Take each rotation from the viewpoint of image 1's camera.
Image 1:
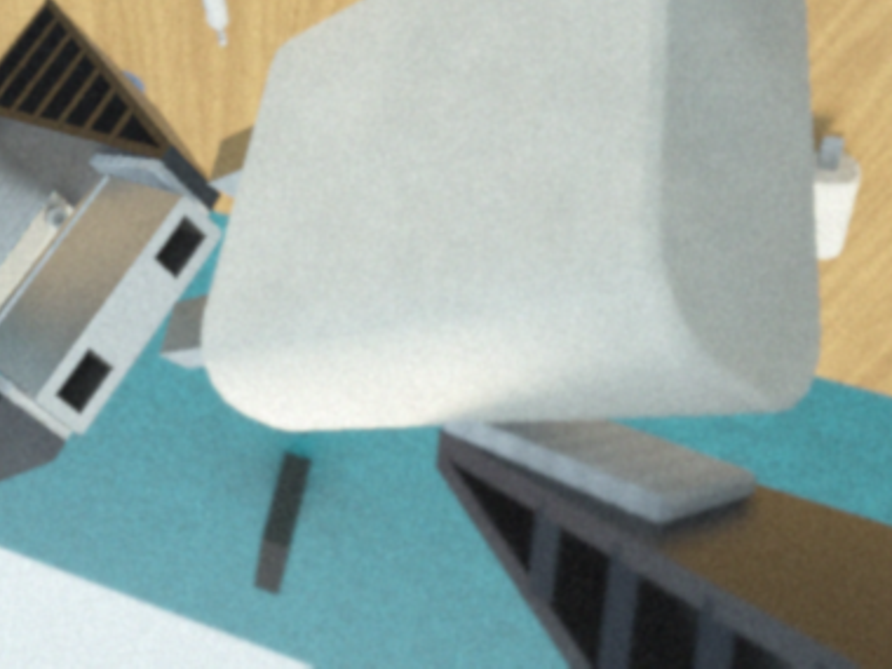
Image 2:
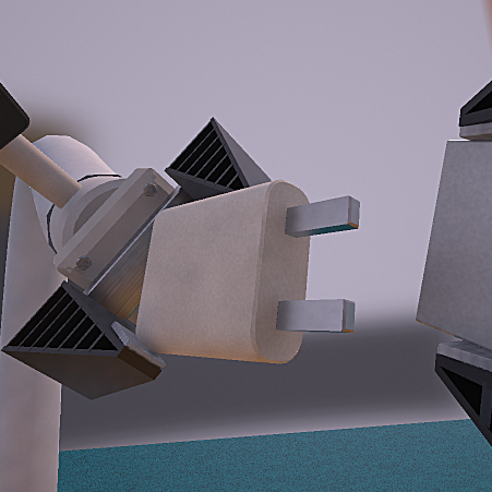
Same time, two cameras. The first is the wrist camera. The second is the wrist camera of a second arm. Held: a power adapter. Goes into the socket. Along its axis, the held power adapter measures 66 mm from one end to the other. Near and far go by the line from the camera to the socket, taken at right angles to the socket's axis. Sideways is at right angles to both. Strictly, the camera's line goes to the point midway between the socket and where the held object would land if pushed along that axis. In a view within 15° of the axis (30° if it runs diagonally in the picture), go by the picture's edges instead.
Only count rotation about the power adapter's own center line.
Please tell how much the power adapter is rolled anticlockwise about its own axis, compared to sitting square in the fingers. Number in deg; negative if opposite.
-24
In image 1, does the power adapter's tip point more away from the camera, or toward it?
away
